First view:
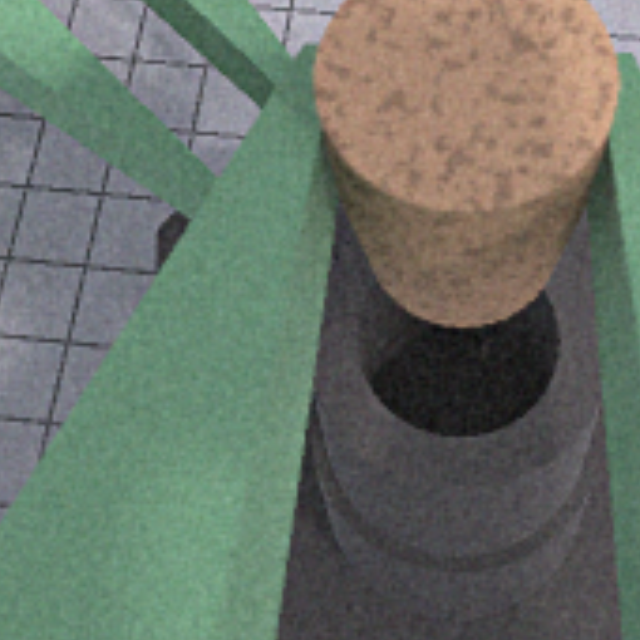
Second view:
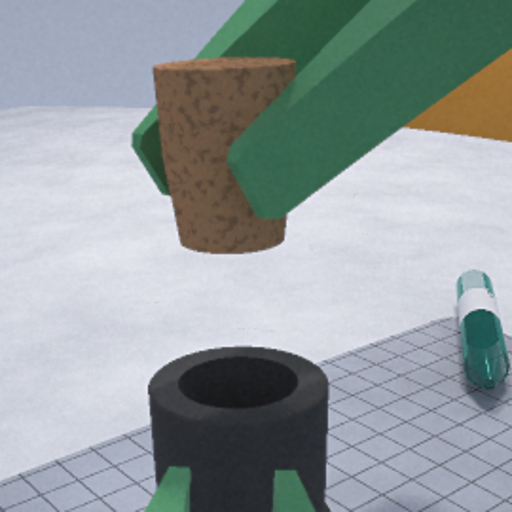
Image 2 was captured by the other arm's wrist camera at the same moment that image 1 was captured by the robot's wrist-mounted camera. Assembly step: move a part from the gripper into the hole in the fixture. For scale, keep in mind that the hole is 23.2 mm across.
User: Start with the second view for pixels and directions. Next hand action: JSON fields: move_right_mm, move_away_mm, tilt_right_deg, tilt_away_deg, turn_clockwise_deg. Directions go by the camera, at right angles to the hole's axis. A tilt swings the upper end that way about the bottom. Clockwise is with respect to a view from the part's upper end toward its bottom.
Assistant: {"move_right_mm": 0.2, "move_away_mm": 0.0, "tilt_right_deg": 0, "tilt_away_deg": 0, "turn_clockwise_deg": 0}
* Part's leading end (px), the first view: [462, 235]
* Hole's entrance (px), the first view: [457, 336]
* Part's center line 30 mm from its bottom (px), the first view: [465, 83]
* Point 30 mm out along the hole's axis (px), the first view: [461, 229]
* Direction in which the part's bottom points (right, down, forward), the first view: [0.05, 0.51, 0.86]
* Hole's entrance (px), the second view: [238, 381]
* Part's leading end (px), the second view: [232, 238]
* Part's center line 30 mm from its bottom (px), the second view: [224, 72]
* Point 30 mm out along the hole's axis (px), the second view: [232, 229]
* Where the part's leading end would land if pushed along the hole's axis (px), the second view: [237, 381]
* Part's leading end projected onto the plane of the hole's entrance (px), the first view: [458, 335]
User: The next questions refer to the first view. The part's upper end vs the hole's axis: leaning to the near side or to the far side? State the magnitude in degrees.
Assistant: 0°
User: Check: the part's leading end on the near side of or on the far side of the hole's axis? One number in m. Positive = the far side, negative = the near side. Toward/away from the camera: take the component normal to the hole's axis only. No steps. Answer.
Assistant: 0.0001
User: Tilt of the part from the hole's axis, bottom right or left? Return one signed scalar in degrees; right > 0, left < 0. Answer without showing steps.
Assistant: 0
